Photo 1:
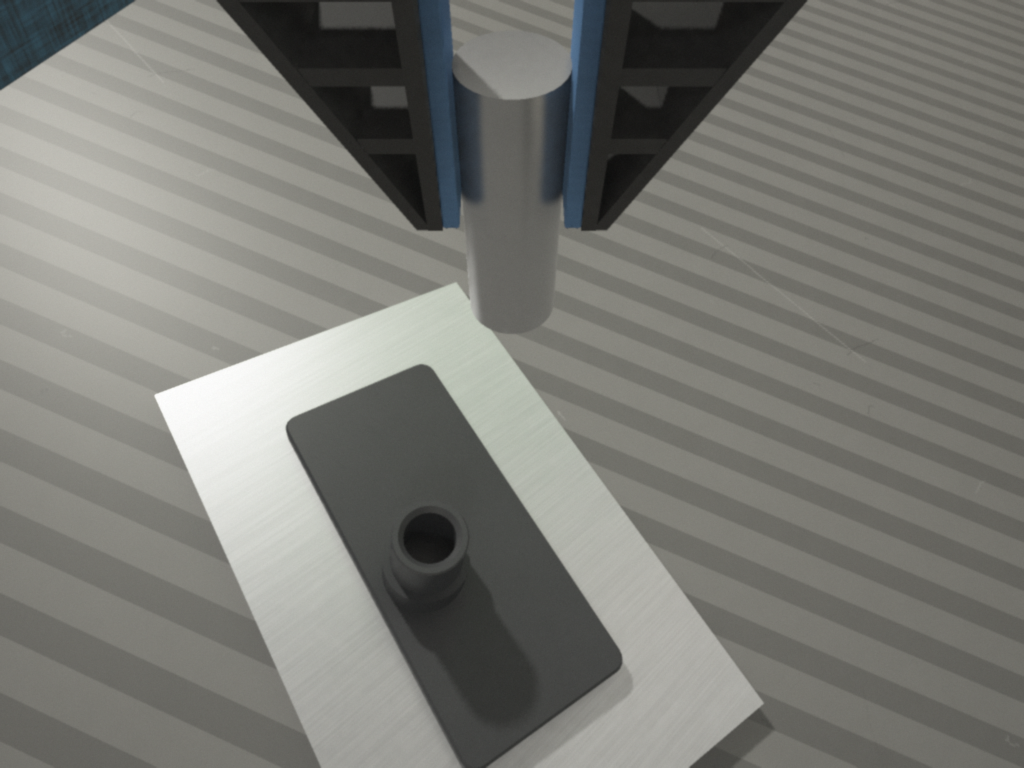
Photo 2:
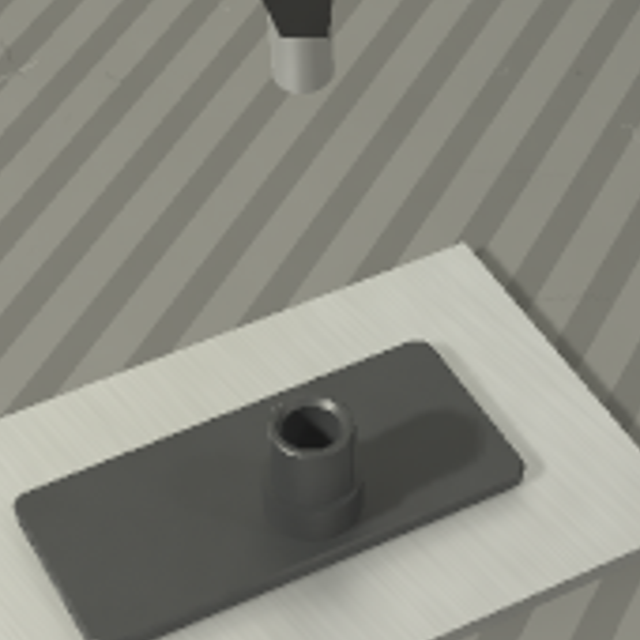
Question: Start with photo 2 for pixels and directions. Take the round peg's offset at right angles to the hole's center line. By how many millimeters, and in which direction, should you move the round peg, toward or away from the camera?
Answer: 6 mm toward the camera
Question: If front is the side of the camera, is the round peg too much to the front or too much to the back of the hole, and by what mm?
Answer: Too much to the back, 6 mm.
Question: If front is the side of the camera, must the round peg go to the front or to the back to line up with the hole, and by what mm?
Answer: To the front, 6 mm.
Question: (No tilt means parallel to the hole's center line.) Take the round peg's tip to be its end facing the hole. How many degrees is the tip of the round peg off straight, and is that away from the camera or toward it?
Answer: 9°, away from the camera
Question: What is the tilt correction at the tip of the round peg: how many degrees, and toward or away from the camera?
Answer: 9° toward the camera
